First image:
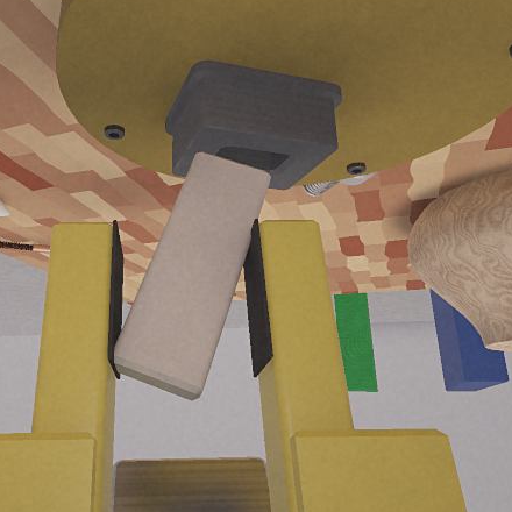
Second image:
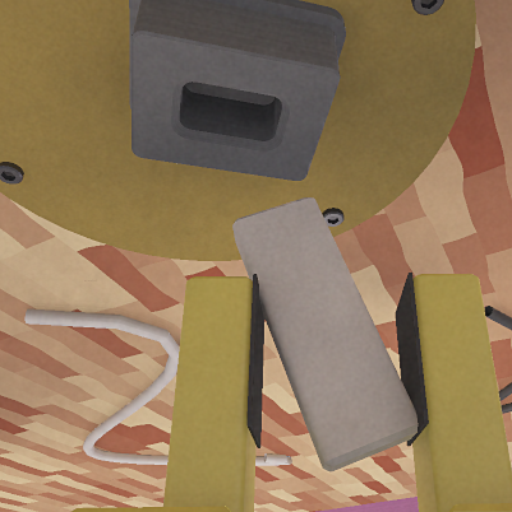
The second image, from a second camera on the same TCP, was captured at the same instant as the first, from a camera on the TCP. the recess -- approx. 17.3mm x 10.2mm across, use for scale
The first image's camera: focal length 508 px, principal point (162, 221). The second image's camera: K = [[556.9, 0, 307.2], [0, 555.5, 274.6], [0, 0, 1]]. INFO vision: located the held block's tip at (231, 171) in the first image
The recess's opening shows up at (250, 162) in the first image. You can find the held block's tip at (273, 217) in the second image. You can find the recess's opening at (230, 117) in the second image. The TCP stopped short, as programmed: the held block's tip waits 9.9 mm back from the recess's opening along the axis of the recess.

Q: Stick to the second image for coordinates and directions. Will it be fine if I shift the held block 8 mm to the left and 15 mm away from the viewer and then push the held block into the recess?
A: Not yet. That move goes the wrong way. Swing the held block's rear end 20° to the left and 7° toward the viewer, pivoting on its tip. Turn it 15° clockwise, as seen from its rear end. Move the held block 8 mm to the left and 15 mm toward the viewer. Then guide it straight in.
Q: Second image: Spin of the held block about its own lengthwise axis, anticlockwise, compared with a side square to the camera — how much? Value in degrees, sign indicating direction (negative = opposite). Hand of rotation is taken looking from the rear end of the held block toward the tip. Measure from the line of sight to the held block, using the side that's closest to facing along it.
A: -10
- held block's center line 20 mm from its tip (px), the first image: (201, 252)
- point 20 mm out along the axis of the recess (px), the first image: (253, 241)
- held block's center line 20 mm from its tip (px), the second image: (312, 309)
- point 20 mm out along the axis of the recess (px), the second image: (225, 202)
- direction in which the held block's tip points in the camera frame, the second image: [-0.37, -0.84, 0.41]
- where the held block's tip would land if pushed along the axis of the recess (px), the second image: (272, 180)
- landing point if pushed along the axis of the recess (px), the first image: (230, 129)
